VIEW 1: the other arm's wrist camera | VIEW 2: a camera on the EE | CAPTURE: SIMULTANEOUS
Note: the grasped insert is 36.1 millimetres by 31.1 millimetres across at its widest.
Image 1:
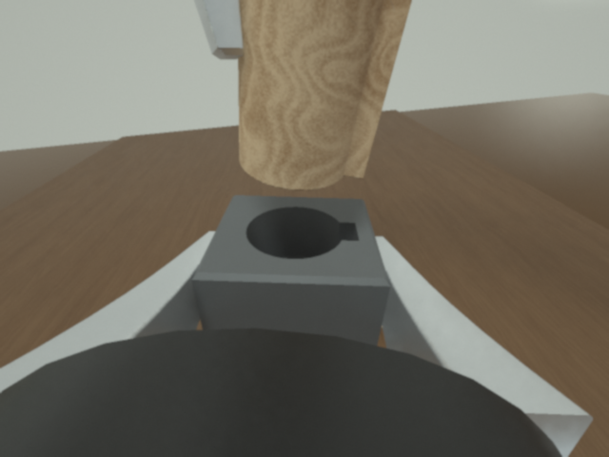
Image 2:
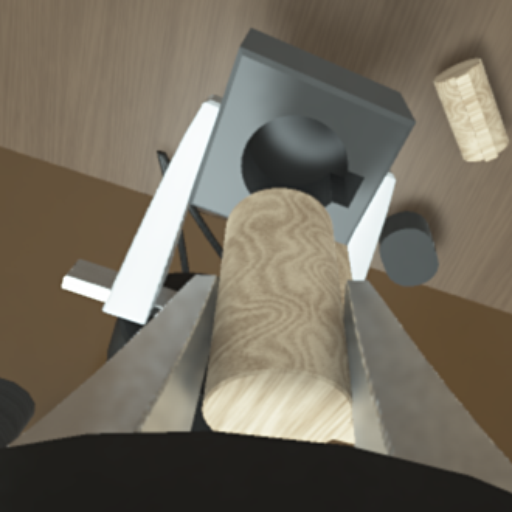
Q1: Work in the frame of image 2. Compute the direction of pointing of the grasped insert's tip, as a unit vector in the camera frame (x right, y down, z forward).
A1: [0.00, -0.68, 0.74]
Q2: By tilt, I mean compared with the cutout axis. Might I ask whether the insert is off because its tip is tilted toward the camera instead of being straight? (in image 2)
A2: Yes
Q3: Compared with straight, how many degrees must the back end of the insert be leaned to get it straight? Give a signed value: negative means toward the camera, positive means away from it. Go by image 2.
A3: -9°
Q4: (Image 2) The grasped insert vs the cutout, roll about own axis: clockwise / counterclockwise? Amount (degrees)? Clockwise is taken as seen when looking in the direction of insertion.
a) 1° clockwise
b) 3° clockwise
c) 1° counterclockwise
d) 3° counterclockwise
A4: b
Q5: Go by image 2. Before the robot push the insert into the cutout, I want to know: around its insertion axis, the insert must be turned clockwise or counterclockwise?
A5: Counterclockwise
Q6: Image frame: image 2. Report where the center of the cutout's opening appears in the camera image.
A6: x=294, y=168
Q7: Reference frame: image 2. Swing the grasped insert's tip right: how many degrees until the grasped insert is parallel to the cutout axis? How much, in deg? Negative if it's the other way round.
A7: 3
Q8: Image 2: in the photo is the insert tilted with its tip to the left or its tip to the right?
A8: left
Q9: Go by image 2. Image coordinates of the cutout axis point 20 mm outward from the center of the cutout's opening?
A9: x=292, y=195
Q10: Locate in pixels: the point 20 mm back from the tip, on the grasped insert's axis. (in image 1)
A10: x=300, y=91
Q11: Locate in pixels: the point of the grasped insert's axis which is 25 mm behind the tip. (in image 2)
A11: x=279, y=293
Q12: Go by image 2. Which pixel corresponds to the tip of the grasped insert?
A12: x=279, y=231
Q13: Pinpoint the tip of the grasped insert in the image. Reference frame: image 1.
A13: x=293, y=162
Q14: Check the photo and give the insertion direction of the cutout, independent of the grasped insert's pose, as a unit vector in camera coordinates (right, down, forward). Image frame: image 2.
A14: [0.05, -0.55, 0.83]
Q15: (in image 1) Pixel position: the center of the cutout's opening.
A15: x=295, y=229
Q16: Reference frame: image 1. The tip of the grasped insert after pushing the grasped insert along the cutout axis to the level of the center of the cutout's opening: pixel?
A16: x=292, y=242
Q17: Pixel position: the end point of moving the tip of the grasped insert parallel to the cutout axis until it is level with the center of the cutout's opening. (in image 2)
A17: x=283, y=189
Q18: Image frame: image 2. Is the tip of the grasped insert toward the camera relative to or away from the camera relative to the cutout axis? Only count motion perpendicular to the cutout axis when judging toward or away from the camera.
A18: away
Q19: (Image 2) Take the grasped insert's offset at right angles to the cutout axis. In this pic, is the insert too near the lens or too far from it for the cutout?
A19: Too far
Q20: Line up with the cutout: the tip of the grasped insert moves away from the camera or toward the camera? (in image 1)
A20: away
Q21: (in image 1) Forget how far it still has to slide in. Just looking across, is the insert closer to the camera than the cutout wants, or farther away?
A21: closer
